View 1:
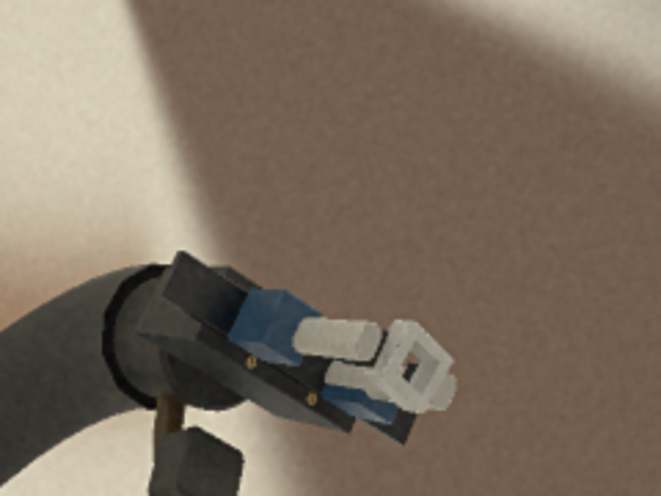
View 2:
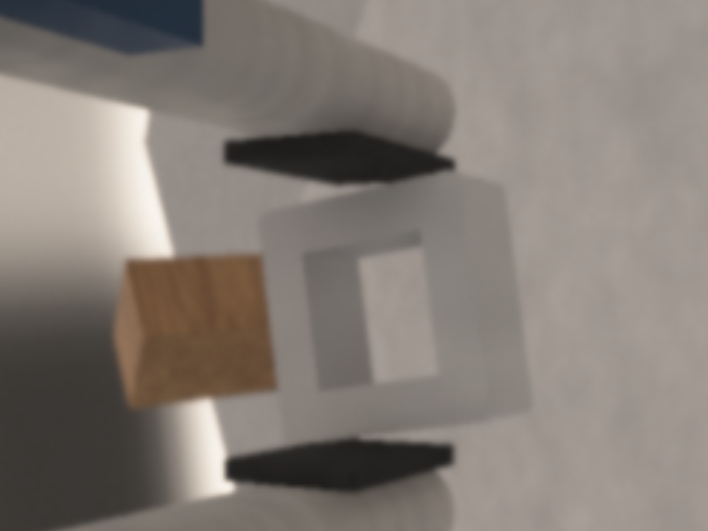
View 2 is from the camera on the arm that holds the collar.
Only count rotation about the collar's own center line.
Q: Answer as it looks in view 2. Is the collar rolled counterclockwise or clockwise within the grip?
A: Counterclockwise
